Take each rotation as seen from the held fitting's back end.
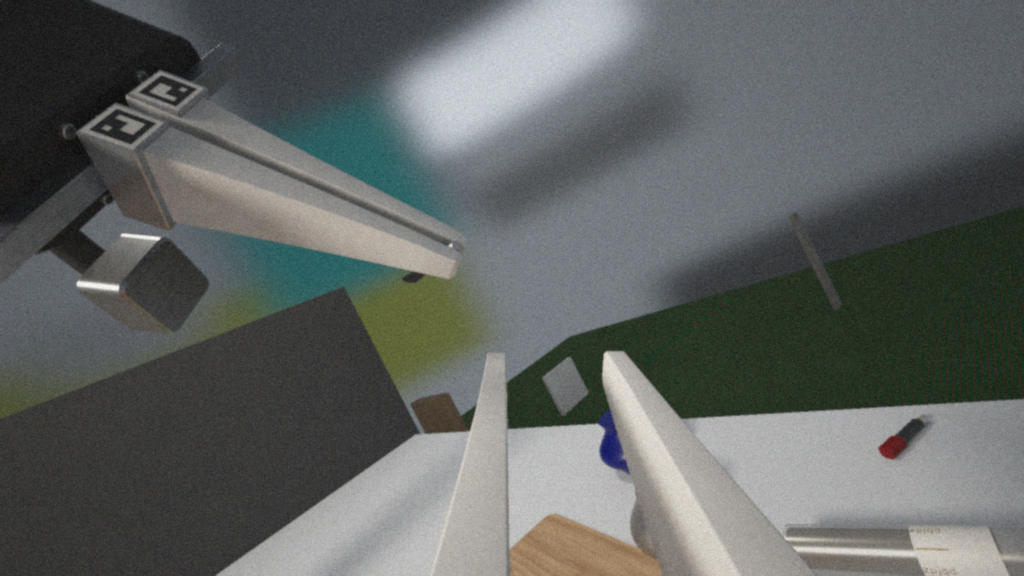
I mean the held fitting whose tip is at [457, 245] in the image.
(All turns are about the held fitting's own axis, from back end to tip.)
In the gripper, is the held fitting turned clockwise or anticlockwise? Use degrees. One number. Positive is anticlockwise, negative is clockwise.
-27
